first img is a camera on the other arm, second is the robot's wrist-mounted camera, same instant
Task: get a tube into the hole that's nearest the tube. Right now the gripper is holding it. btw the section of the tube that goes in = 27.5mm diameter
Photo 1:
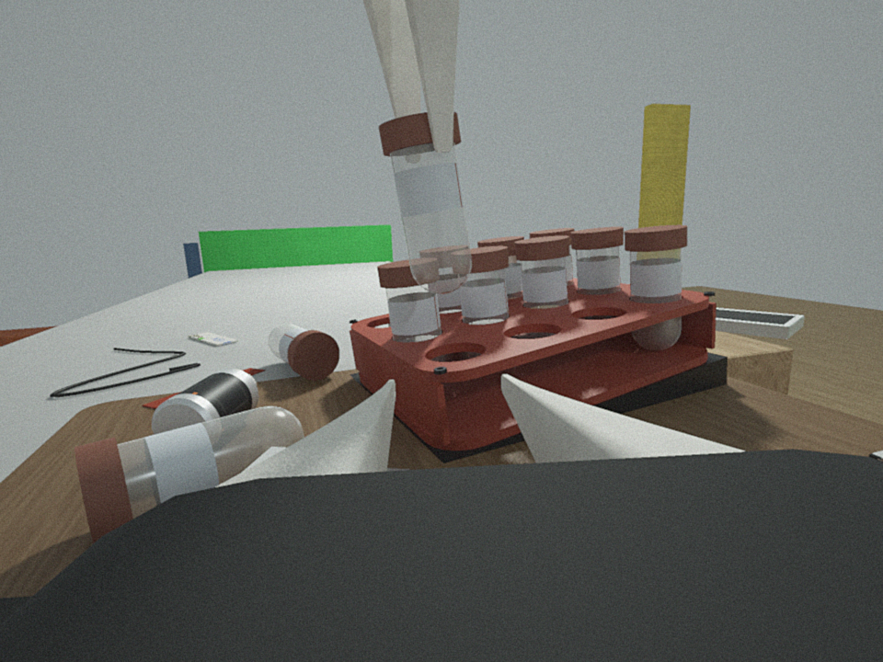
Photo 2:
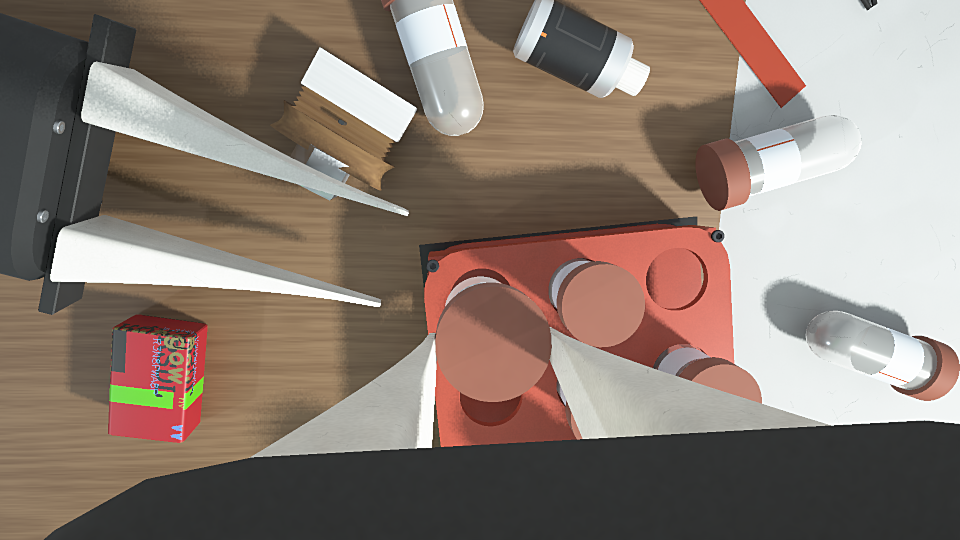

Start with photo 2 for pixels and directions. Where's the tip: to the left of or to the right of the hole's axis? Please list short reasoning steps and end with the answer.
Tip at [478, 307], hole at [481, 300]
Gap along the axis ≈ 29.6 mm
Pushed straight in, it lands at [474, 295]
Its miss has a component of 7.0 px to the left
Scale that way ≈ 2.2 px/mm
Offset = 7.0 / 2.2 = 3.2 mm
Answer: left
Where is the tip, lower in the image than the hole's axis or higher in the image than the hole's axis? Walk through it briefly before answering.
Tip at [478, 307], hole at [481, 300]
Gap along the axis ≈ 29.6 mm
Pushed straight in, it lands at [474, 295]
Its miss has a component of 5.3 px toward the top of the picture
Scale that way ≈ 2.17 px/mm
Offset = 5.3 / 2.17 = 2.4 mm
Answer: higher
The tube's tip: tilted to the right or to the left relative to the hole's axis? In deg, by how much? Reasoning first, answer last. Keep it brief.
Tip at [478, 307]
50 mm back along its center line: [487, 329]
If it were straight, that would be at [486, 336]
The difference has a component of 1.0 px to the right
At about 3.12 px/mm, that's 1.0 / 3.12 = 0.3 mm
Its tail end leans asin(0.3 / 50) = 0° that way
Answer: 0 deg
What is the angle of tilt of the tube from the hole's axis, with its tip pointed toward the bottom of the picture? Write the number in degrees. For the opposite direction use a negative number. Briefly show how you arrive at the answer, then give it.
Tip at [478, 307]
50 mm back along its center line: [487, 329]
If it were straight, that would be at [486, 336]
The difference has a component of 6.4 px toward the top of the picture
At about 3.06 px/mm, that's 6.4 / 3.06 = 2.1 mm
Its tail end leans asin(2.1 / 50) = 2° that way, so its tip points toward the bottom of the picture
Answer: 2
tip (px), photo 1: [445, 292]
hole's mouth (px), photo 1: [455, 351]
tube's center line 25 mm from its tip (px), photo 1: [436, 237]
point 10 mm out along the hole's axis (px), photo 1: [452, 331]
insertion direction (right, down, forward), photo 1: [0.12, 0.96, 0.25]
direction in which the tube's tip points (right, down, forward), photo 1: [0.16, 0.95, 0.26]
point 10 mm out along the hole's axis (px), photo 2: [483, 304]
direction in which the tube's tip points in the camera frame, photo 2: [-0.06, -0.08, 0.99]
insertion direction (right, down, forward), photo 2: [-0.06, -0.12, 0.99]
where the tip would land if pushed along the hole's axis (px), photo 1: [453, 354]
